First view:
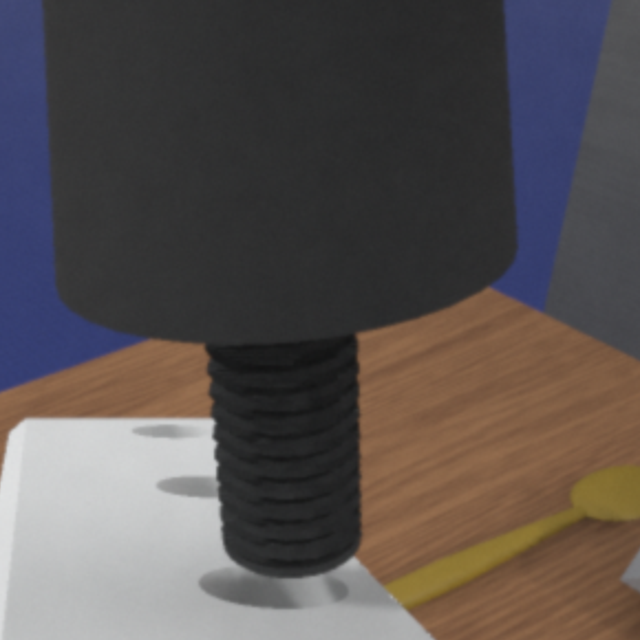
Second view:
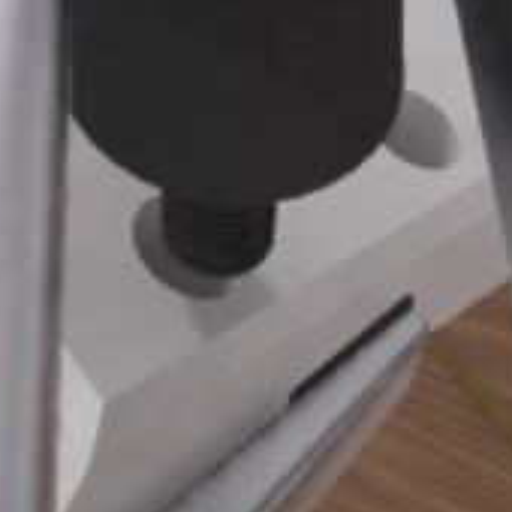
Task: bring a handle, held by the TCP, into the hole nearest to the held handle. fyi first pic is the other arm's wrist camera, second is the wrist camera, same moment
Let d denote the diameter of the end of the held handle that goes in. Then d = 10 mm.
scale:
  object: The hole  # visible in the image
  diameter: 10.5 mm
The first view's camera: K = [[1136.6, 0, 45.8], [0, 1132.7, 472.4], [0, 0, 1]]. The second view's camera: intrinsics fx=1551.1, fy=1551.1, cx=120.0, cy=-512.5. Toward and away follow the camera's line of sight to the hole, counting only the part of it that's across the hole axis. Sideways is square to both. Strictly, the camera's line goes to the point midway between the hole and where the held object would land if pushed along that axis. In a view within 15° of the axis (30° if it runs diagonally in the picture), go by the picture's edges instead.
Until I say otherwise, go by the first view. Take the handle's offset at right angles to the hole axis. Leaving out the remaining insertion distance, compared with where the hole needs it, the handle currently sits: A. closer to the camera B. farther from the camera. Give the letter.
B
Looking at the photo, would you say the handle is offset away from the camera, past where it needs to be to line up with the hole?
Yes
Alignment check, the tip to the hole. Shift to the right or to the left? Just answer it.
left
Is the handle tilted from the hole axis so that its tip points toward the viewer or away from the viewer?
away
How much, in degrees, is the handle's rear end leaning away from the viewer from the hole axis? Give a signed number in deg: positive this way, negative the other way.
-19
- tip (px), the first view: (291, 541)
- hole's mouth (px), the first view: (272, 585)
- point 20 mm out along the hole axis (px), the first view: (284, 301)
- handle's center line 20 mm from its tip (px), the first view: (277, 275)
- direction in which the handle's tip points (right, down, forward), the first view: [0.15, 0.87, 0.48]
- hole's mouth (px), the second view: (188, 244)
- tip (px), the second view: (217, 230)
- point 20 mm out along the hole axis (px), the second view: (273, 78)
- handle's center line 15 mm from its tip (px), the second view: (225, 109)
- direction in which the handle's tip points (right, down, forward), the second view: [-0.01, 0.88, 0.47]
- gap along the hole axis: 3.0 mm
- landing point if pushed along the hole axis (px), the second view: (205, 253)
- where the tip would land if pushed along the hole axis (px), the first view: (289, 582)
